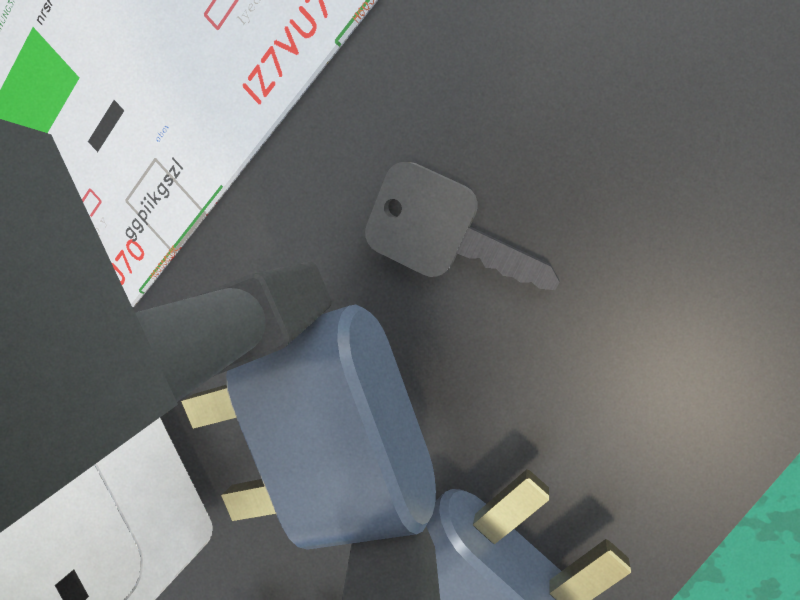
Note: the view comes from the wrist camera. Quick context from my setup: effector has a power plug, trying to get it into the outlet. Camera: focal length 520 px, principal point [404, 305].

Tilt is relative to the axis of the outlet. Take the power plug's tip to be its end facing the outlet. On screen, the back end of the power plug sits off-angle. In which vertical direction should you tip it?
Up
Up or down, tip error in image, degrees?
Up 2°
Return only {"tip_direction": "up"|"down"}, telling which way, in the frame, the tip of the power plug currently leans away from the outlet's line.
{"tip_direction": "up"}
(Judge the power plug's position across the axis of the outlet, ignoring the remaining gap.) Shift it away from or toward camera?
Toward
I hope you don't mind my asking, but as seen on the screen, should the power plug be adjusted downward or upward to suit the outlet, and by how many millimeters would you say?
Downward, 8 mm
